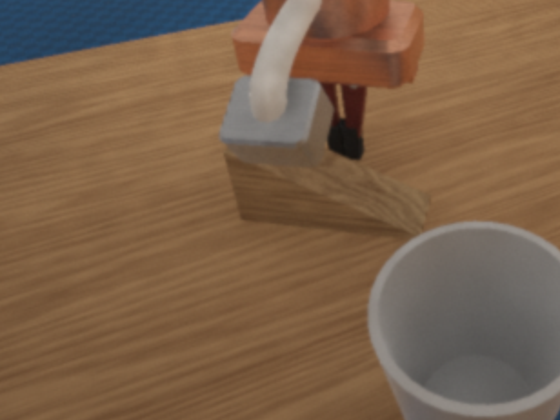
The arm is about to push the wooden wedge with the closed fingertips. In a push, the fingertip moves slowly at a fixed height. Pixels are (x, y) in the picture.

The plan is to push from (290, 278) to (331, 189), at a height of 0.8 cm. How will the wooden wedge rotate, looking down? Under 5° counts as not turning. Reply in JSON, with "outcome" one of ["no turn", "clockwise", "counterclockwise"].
{"outcome": "counterclockwise"}
